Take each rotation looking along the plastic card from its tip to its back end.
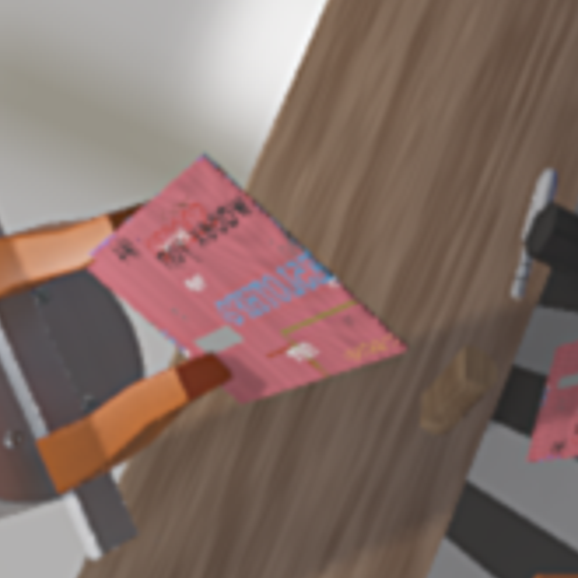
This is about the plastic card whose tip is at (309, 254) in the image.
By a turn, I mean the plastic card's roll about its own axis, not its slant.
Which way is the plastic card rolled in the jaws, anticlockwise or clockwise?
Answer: anticlockwise
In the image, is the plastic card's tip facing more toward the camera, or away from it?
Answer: toward
